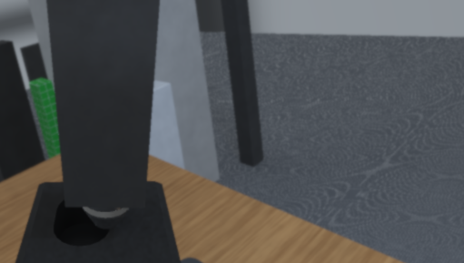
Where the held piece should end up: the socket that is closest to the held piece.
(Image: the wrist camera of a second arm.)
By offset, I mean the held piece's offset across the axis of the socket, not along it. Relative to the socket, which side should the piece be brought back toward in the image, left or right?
Left
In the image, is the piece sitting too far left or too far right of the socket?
Right
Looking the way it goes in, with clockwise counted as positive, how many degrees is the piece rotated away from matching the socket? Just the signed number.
+2
